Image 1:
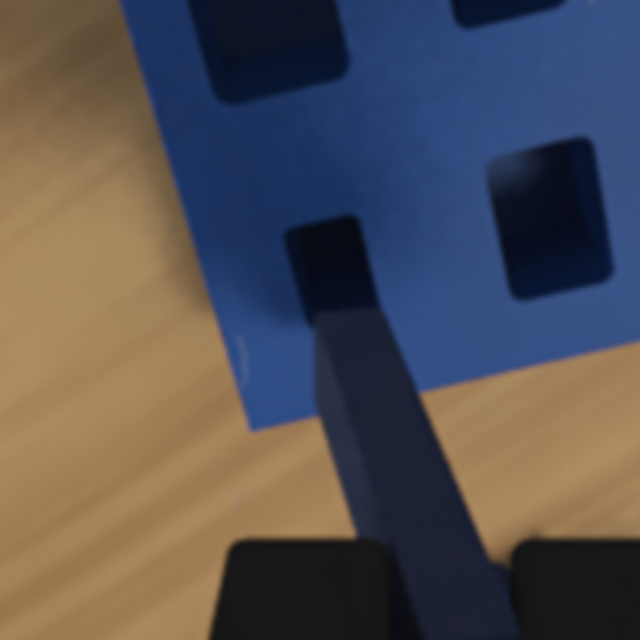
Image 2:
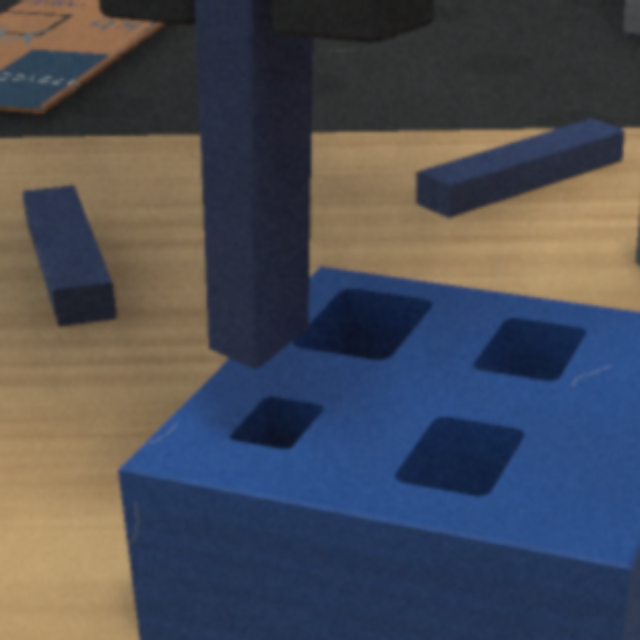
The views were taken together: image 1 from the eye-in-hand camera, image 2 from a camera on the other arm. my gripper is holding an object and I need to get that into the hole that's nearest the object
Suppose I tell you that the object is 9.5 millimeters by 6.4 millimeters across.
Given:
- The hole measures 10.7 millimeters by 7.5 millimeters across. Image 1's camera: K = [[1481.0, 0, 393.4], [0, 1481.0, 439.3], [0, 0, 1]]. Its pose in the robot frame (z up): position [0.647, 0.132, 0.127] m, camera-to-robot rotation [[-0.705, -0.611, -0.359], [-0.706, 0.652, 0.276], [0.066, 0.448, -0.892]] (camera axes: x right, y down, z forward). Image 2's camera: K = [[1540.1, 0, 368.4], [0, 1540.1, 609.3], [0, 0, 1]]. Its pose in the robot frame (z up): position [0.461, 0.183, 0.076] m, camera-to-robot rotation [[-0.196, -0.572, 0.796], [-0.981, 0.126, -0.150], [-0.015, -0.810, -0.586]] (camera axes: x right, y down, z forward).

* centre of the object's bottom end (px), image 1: (349, 358)
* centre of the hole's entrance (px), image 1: (332, 272)
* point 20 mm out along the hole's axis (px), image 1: (339, 356)
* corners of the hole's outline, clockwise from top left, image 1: (280, 229), (357, 211), (383, 314), (308, 332)
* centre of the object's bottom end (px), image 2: (259, 337)
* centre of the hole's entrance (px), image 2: (277, 422)
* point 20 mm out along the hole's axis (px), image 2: (267, 250)
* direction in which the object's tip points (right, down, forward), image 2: [-0.04, 0.70, 0.71]
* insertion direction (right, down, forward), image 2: [0.01, 0.81, 0.59]
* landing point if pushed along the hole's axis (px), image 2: (265, 438)
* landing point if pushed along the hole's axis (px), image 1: (344, 308)

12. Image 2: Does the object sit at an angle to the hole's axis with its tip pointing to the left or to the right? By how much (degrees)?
left, 2°

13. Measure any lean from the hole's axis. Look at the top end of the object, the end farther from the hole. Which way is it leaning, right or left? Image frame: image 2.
Right

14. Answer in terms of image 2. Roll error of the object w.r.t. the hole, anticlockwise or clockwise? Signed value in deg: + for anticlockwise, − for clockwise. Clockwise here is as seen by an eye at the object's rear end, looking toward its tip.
-13

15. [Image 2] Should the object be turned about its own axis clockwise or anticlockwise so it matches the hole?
anticlockwise

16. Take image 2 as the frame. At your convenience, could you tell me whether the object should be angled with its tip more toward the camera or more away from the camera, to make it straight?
Toward

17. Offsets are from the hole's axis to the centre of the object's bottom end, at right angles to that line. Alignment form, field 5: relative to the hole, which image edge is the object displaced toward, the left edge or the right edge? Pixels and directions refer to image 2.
Left edge

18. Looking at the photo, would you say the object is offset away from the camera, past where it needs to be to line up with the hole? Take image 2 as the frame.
No

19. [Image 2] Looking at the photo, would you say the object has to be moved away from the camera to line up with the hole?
Yes

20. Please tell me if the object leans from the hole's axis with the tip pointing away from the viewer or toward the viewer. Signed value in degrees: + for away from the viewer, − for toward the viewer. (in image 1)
-7

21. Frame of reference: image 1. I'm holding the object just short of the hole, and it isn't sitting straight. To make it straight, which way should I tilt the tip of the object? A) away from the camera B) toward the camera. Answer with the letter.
A

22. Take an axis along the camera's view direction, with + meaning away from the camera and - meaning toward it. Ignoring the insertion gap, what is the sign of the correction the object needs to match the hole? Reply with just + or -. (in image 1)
-
